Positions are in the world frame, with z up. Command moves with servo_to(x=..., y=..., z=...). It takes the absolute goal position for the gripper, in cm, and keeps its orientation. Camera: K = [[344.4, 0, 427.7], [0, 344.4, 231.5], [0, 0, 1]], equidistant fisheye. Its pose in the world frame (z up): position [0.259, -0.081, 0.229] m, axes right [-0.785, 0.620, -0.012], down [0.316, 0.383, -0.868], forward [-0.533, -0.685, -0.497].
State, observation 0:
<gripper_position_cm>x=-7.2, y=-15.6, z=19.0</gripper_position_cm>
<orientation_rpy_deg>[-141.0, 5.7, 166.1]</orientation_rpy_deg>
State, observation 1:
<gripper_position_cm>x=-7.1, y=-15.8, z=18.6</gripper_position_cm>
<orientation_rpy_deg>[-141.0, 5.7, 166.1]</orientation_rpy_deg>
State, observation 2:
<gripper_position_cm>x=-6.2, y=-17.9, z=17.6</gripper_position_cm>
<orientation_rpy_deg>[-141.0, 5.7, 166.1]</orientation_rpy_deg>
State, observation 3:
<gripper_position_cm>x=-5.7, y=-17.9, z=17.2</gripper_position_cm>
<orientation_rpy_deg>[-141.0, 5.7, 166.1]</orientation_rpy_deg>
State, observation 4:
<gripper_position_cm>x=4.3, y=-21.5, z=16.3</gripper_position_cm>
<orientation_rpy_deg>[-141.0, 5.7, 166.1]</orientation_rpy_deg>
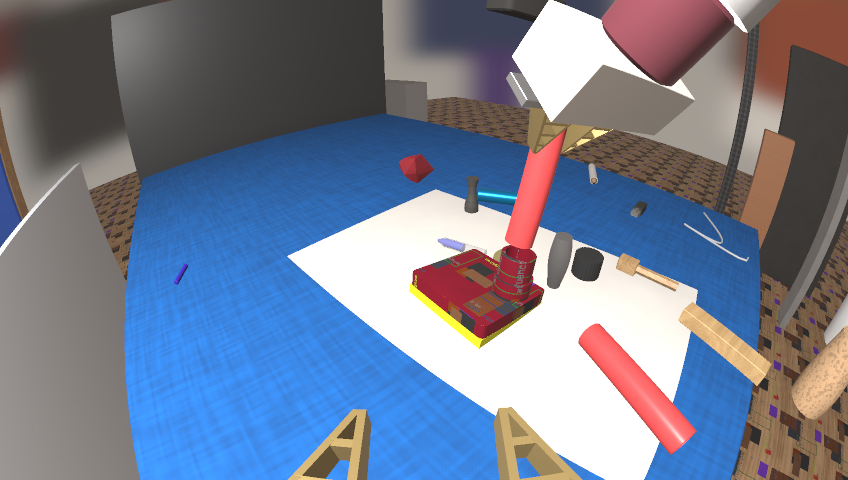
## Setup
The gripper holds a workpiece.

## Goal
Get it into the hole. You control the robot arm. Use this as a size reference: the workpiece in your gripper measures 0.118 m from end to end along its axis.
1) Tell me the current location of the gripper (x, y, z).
x=4.3, y=-21.5, z=16.3

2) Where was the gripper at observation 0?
x=-7.2, y=-15.6, z=19.0

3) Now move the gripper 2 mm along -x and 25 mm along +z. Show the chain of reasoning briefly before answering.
Now at x=4.3, y=-21.5, z=16.3
Move by x=-0.2, y=0.0, z=2.5
x: 4.3 - 0.2 = 4.1
y: -21.5 + 0.0 = -21.5
z: 16.3 + 2.5 = 18.8
So: servo_to(x=4.1, y=-21.5, z=18.8)
